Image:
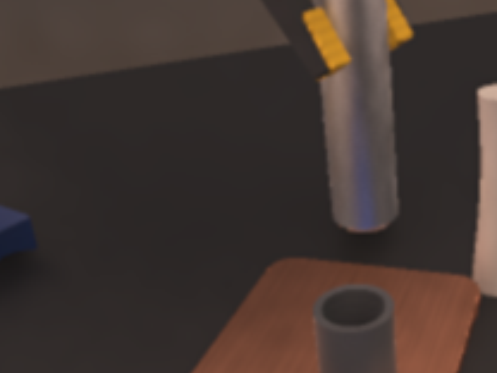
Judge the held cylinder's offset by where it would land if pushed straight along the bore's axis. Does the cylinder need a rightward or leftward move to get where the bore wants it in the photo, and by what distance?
Leftward, 5.0 mm
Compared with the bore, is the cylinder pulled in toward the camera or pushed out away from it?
Pulled in
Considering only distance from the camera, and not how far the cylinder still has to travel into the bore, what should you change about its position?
Move it farther from the camera
